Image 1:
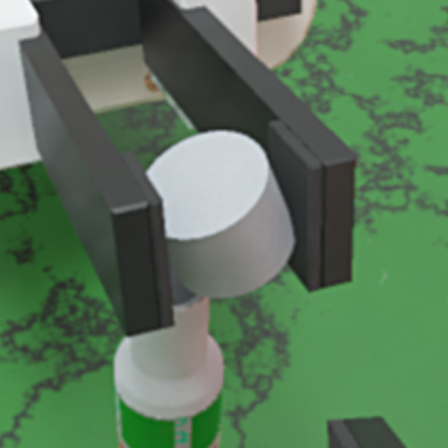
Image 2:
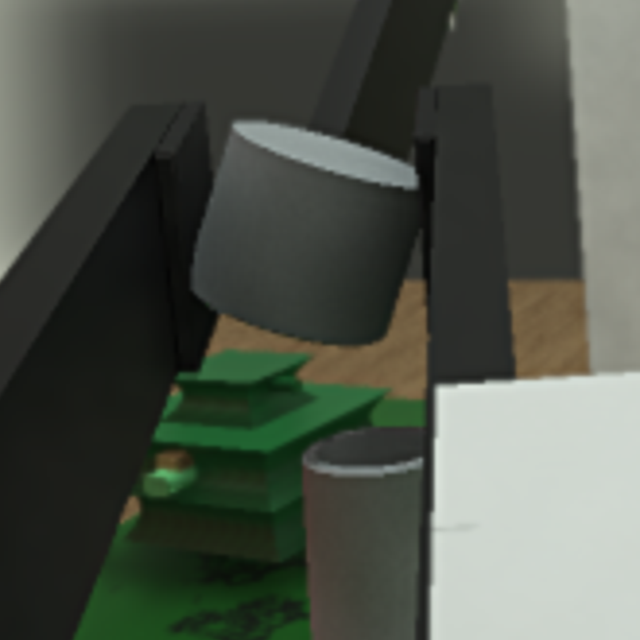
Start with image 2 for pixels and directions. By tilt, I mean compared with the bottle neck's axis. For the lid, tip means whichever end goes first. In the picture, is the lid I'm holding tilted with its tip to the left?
Yes
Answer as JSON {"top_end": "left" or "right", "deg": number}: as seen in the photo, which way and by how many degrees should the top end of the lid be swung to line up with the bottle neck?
{"top_end": "left", "deg": 20}
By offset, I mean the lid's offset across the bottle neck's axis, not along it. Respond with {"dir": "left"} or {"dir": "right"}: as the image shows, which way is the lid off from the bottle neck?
{"dir": "left"}
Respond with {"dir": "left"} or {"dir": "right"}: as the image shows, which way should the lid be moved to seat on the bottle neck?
{"dir": "right"}
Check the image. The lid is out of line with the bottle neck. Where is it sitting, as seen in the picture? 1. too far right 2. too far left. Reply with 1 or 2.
2
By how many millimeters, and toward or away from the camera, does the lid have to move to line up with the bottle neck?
7.9 mm toward the camera.
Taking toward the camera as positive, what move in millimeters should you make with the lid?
7.9 mm
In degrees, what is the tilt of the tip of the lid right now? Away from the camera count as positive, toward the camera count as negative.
+5°
